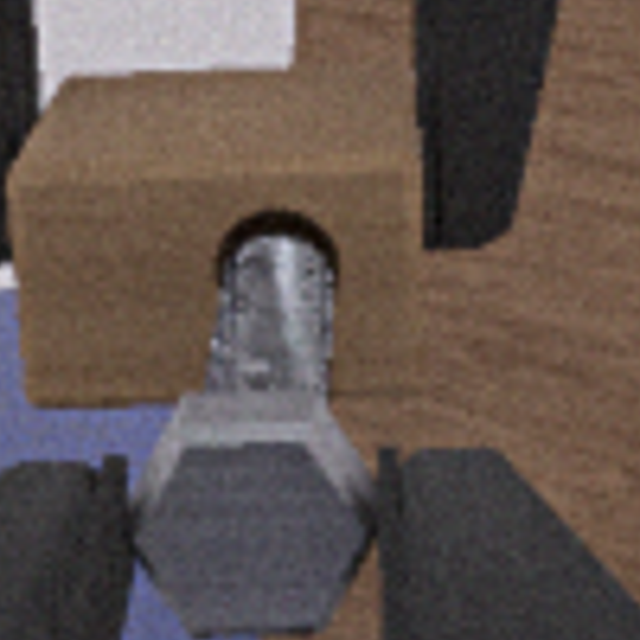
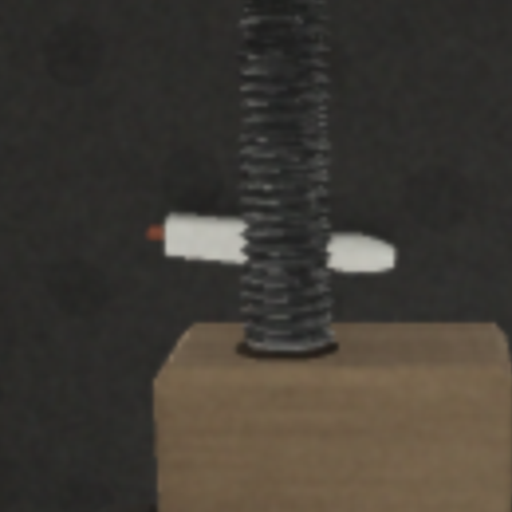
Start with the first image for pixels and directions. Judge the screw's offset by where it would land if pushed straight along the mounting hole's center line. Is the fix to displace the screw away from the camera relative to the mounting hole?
No
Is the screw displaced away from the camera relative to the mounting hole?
Yes
